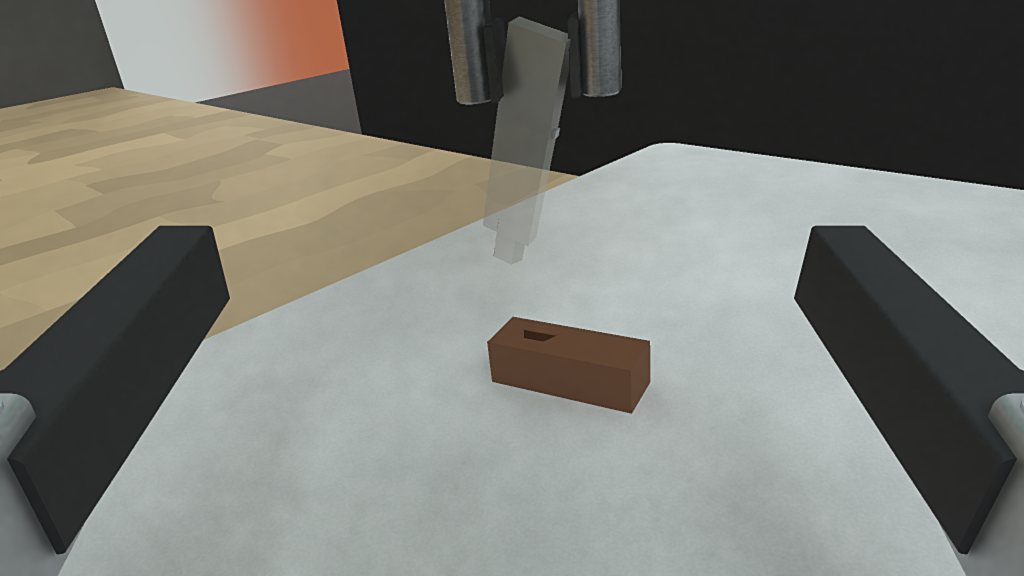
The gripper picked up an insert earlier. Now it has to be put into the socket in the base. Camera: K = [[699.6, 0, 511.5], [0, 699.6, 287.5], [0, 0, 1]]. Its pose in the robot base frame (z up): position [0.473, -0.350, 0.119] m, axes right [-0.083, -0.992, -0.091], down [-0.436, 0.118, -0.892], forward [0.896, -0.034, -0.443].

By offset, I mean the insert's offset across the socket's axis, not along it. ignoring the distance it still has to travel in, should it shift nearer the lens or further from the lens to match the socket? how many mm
nearer the lens, 3.6 mm

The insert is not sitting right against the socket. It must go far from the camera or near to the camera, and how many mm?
Near to the camera, by 3.6 mm.

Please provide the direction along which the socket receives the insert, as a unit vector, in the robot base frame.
[0.00, 0.00, -1.00]

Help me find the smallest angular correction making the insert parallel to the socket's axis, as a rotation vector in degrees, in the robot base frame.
[-11, 17, 0]

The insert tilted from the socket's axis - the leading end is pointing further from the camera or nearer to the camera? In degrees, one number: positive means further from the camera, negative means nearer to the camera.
+17

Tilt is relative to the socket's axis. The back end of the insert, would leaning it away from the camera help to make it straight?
Yes

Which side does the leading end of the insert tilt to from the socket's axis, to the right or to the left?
Left

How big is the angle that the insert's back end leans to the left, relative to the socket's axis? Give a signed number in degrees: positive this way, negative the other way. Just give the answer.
-12

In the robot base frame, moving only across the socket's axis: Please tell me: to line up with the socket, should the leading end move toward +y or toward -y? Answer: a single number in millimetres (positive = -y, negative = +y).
+6.6

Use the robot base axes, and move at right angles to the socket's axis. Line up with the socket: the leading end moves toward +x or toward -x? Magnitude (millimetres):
-x, 4.0 mm

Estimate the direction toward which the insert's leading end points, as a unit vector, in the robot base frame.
[0.29, 0.19, -0.94]
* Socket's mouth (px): (536, 335)
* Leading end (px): (505, 257)
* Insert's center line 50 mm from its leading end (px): (531, 93)
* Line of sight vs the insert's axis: 50 degrees
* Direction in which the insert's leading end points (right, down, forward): [-0.13, 0.73, 0.67]
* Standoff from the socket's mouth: 23.9 mm
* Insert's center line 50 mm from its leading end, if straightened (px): (485, 73)
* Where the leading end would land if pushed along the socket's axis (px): (512, 331)
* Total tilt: 21 degrees
